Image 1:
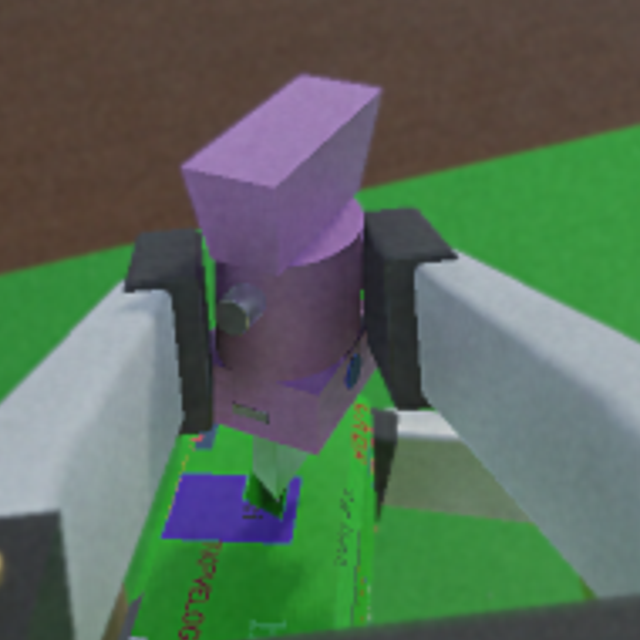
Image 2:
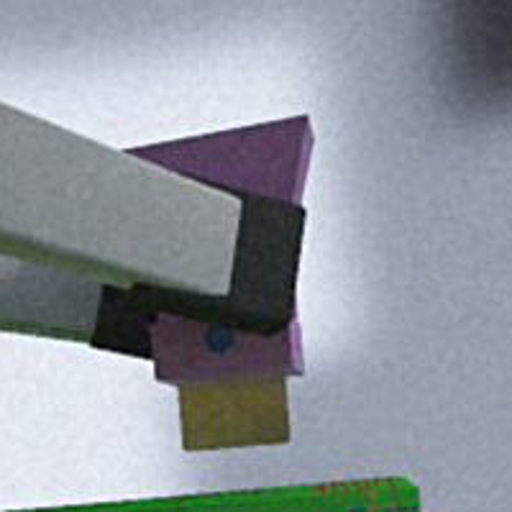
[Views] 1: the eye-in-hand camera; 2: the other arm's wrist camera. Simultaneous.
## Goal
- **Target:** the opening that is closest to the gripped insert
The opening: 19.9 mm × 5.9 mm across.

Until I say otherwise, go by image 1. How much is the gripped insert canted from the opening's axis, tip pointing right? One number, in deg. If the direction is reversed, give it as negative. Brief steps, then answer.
Tip at (288, 455)
50 mm back along its center line: (289, 149)
If it were straight, that would be at (263, 148)
The difference has a component of 25.8 px right
At about 7.63 px/mm, that's 25.8 / 7.63 = 3.4 mm
Its tail end leans asin(3.4 / 50) = 4° that way, so its tip points left
=> -4
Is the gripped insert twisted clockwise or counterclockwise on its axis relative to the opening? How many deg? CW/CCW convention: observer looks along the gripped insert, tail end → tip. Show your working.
Across its tip, its midline runs from (271, 450) to (304, 460)
Matched to the opening, that would run from (270, 454) to (305, 457)
So it's rolled about 18° clockwise
=> Clockwise, 18 degrees
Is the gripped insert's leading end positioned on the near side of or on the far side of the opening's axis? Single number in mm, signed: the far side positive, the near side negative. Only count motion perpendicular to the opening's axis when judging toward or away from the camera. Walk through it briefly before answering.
Image 1: tip at (288, 455), opening at (269, 471)
Image 2: tip at (238, 447), opening at (269, 489)
Let g be the gap along the axis, d the offset away from image 1's camera, and s the offset to the right in image 1
s ≈ 3.0 mm
In image 1 it looks 2.0 mm out along the axis: 0.77 g + 0.64 d - 0.01 s = 2.0
In image 2 it looks -4.6 mm across the axis (right is positive): 0.94 d + 0.35 s = -4.6
Solving: g = 7.6 mm, d = -6.0 mm
=> -6.0
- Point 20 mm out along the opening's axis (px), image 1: (260, 364)
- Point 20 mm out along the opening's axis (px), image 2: (258, 380)
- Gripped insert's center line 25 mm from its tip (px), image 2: (227, 307)
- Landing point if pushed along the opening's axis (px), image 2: (242, 490)
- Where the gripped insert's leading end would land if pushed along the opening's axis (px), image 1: (291, 496)
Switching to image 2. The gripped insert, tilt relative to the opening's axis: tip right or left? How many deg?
Left, 1 degree
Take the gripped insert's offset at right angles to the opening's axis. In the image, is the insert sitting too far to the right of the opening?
No
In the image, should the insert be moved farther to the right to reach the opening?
Yes
